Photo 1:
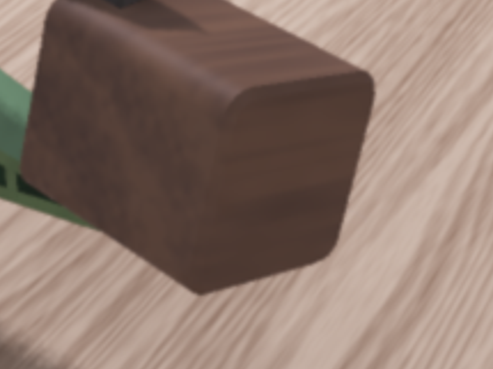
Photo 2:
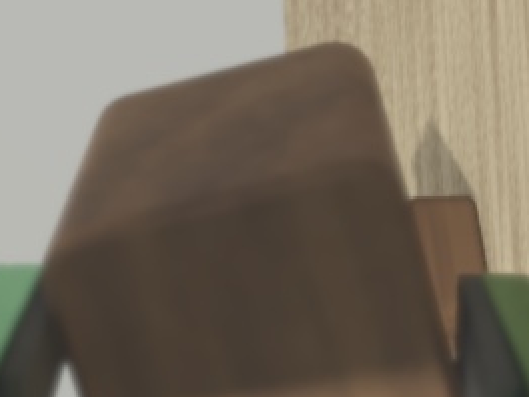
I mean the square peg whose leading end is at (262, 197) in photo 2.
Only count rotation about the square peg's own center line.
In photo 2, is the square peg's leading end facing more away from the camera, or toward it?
away

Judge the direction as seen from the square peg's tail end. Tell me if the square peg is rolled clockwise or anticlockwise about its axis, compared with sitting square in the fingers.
anticlockwise
